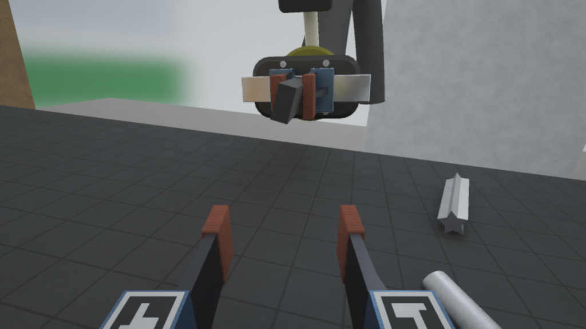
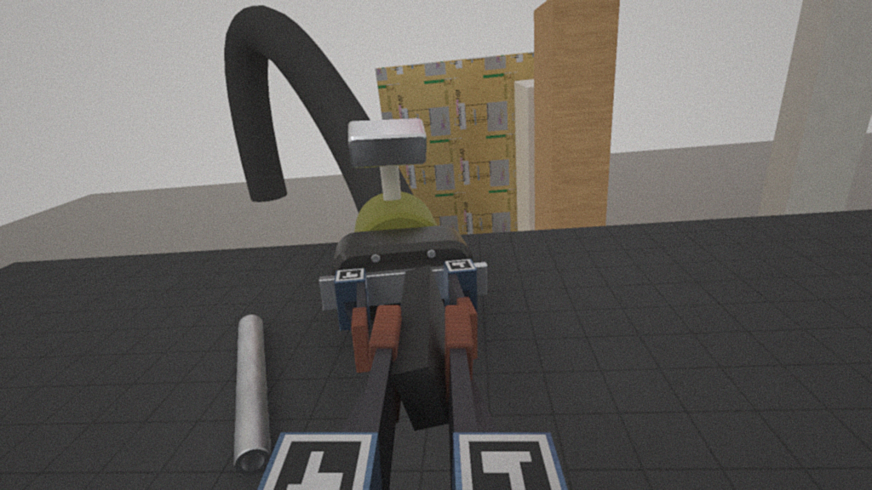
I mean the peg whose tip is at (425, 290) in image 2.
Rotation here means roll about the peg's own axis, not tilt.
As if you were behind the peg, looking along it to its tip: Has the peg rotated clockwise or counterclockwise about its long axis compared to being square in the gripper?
Counterclockwise

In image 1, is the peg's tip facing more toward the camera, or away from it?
Toward

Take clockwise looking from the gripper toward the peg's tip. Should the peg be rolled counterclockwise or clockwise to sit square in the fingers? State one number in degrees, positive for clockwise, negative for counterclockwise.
16
